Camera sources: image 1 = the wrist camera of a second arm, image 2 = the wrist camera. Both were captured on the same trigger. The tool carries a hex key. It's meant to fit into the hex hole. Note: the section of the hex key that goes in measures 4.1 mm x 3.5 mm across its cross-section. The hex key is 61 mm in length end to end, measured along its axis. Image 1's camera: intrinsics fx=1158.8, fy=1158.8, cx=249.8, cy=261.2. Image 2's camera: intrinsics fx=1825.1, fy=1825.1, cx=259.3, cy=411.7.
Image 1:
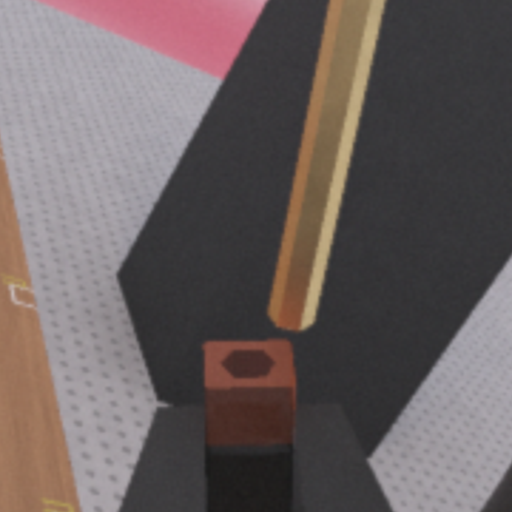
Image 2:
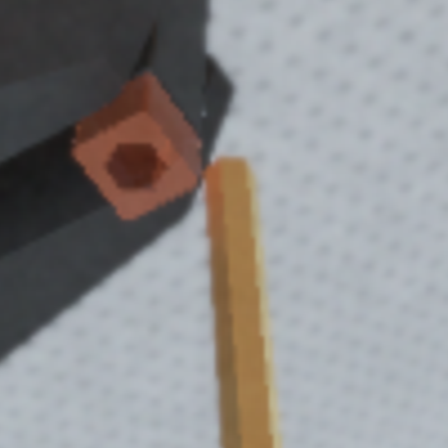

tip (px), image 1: [290, 320]
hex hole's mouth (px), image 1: [248, 363]
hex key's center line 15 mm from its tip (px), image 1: [322, 166]
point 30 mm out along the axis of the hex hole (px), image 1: [251, 11]
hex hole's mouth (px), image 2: [135, 167]
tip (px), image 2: [229, 172]
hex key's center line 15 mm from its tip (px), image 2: [240, 309]
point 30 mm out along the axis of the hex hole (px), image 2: [104, 417]
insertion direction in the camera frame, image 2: [0.01, -0.62, 0.78]
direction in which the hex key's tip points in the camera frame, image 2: [-0.06, -0.72, 0.69]
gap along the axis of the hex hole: 0 mm
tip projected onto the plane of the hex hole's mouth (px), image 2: [229, 169]
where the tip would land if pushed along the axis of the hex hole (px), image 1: [290, 324]
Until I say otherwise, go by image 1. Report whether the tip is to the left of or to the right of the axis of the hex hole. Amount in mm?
3 mm right
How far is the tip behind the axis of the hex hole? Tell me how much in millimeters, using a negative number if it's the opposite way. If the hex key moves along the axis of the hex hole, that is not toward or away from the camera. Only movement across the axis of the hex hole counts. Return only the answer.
6
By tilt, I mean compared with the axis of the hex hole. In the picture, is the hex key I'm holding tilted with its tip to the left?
Yes
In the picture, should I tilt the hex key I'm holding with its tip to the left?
No
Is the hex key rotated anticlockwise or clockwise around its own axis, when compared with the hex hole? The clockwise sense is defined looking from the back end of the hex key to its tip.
clockwise
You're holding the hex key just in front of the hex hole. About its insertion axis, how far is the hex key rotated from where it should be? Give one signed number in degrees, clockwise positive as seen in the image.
+11°
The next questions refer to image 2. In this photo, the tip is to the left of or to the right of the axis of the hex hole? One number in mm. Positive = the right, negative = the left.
7
